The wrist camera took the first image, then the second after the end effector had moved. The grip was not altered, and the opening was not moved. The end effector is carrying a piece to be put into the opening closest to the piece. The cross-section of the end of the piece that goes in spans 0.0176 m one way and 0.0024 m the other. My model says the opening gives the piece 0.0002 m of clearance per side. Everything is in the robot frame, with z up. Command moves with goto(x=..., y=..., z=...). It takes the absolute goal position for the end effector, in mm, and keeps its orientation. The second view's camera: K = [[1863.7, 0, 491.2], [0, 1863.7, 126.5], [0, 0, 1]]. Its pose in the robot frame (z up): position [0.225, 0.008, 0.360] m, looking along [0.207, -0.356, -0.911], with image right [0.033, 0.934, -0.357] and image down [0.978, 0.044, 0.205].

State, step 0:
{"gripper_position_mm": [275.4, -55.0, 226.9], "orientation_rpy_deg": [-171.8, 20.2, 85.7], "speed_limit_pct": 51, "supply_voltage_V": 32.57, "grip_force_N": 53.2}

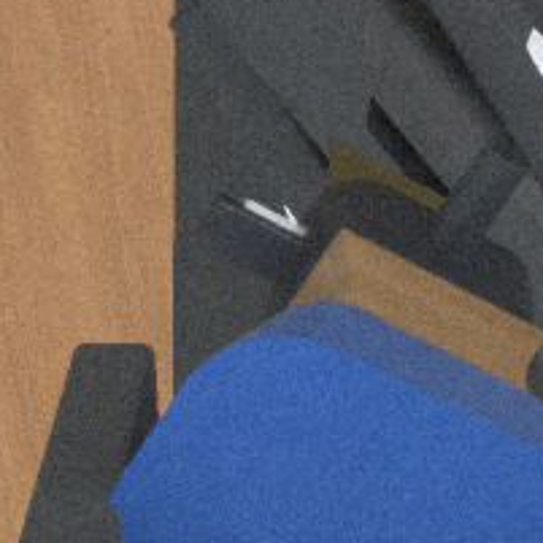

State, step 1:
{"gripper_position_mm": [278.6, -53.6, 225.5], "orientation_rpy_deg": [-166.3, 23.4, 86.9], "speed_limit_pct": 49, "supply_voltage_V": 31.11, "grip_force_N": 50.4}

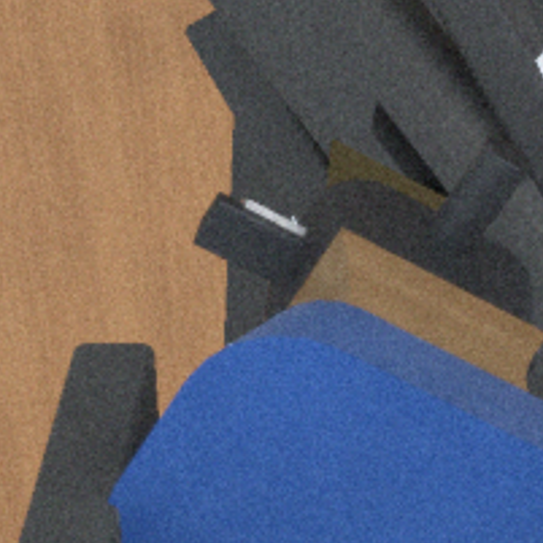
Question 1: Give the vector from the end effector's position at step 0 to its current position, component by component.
[3.2, 1.4, -1.4]
